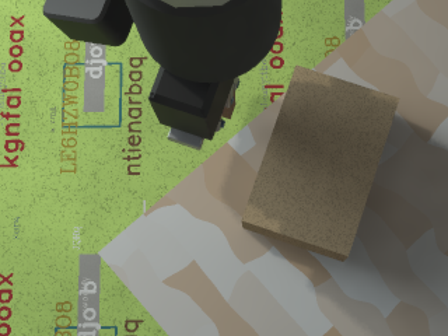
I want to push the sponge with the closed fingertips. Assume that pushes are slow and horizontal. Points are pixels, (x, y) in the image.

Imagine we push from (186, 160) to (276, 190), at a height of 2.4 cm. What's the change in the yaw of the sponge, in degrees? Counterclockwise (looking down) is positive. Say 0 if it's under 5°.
12
